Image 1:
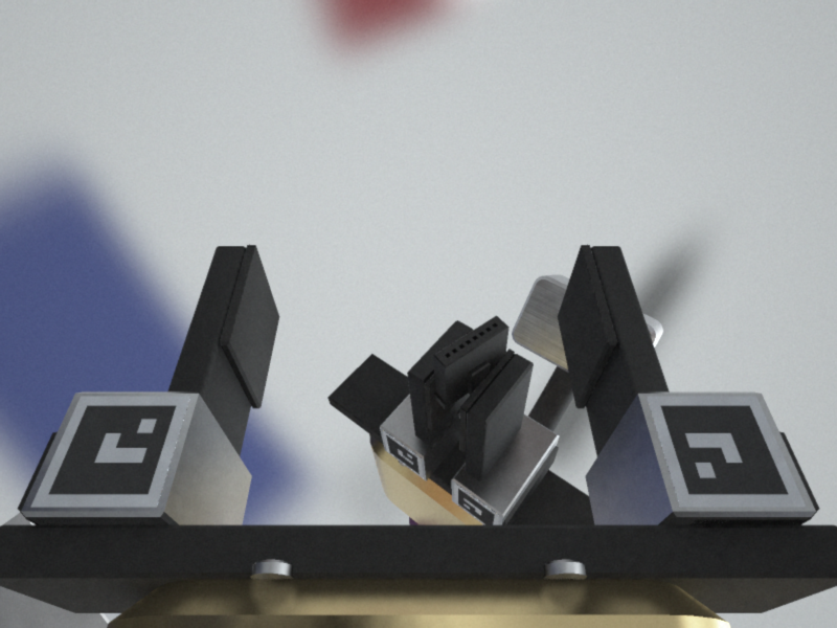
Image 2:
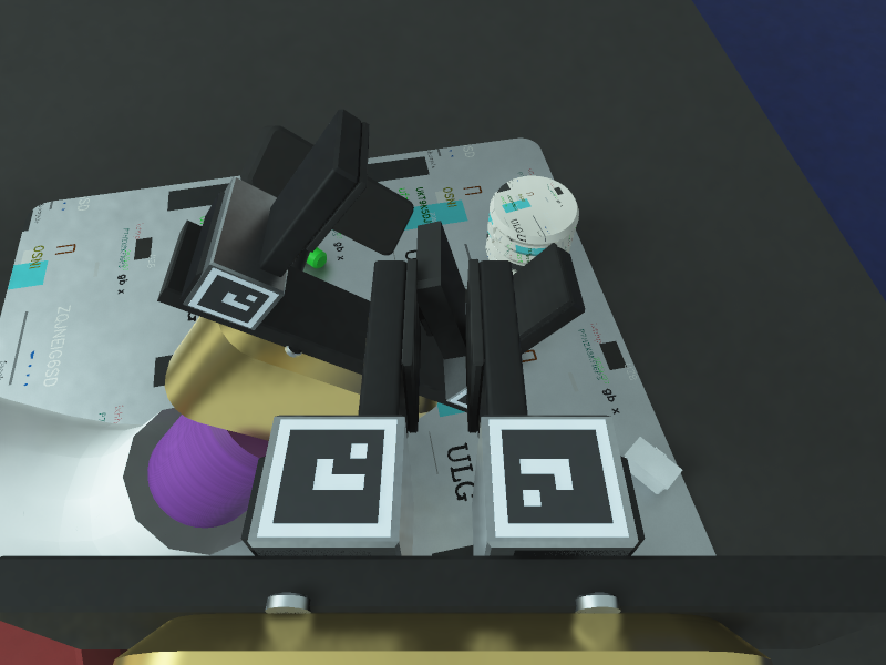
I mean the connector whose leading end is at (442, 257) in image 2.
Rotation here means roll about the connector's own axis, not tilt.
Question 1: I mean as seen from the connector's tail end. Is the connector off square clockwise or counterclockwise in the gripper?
counterclockwise
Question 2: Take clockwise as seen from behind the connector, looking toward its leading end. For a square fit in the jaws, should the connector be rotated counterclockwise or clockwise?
clockwise
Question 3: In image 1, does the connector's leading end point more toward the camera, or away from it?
toward
